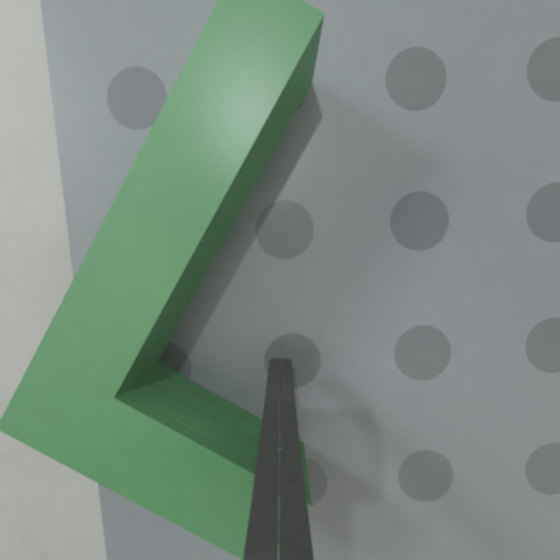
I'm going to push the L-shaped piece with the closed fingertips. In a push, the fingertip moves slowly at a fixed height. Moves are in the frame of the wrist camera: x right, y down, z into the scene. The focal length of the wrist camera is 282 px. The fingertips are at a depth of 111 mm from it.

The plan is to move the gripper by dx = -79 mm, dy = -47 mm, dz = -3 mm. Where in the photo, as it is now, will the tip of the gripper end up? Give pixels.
[75, 241]

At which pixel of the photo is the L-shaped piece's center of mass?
[182, 308]

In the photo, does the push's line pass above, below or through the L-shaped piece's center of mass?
Through it

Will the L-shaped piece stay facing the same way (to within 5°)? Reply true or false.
true

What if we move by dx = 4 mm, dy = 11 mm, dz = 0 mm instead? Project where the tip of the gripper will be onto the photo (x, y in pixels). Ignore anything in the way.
[290, 389]

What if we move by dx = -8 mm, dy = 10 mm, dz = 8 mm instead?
[262, 378]

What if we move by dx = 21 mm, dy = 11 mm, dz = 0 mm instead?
[333, 388]
